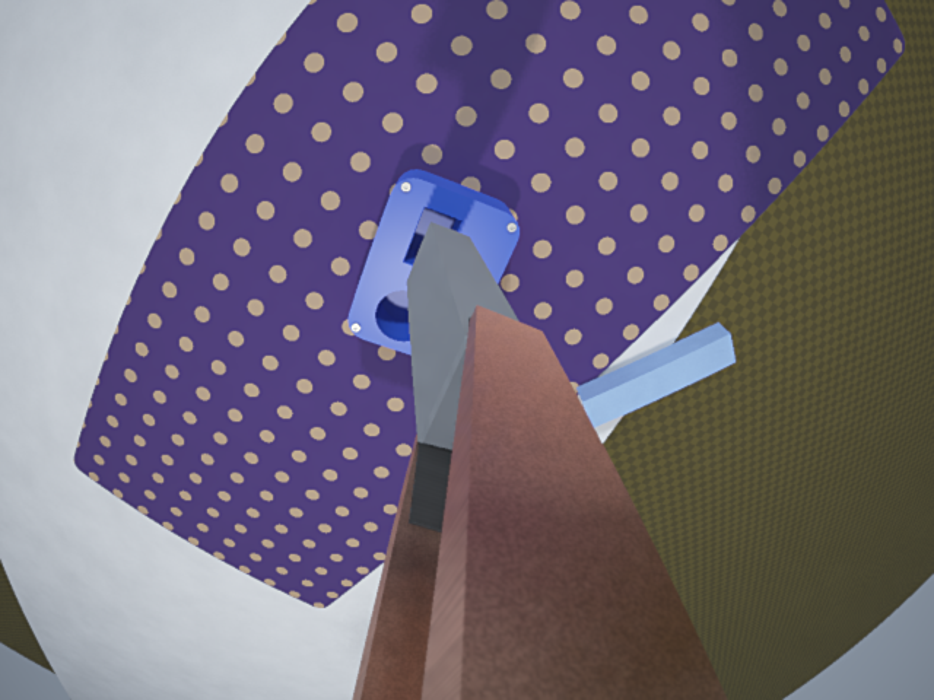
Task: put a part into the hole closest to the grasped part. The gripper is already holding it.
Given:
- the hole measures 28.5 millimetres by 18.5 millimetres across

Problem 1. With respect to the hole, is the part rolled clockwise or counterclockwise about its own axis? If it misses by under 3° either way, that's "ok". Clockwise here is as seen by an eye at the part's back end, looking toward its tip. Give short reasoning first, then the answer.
Across its tip, its midline runs from (420, 252) to (454, 264)
Matched to the hole, that would run from (420, 252) to (455, 264)
So it's rolled about 1° clockwise
=> ok
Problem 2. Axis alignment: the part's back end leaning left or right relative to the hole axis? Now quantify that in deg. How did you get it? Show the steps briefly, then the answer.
Tip at (437, 258)
50 mm back along its center line: (449, 299)
If it were straight, that would be at (436, 303)
The difference has a component of 12.0 px right
At about 3.04 px/mm, that's 12.0 / 3.04 = 3.9 mm
Its back end leans asin(3.9 / 50) = 4° that way, so its tip points left
=> right, 4°
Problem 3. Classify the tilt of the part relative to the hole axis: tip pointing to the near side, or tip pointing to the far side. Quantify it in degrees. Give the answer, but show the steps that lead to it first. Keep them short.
If it were straight, the part would be seen about 17° from end-on
It's seen about 16° from end-on
Its back end leans 17 - 16 = 1° to the near side, so its tip points to the far side
=> far side, 1°
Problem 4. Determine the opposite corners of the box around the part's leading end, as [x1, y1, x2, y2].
[409, 223, 466, 291]
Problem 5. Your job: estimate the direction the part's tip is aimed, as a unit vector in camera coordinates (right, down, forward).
[-0.15, -0.45, 0.88]
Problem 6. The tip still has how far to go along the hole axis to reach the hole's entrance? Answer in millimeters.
Can't tell exactly at this size: probably 13 to 37 mm. A closer look would help.
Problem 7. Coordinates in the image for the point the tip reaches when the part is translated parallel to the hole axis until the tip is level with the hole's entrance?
(437, 241)
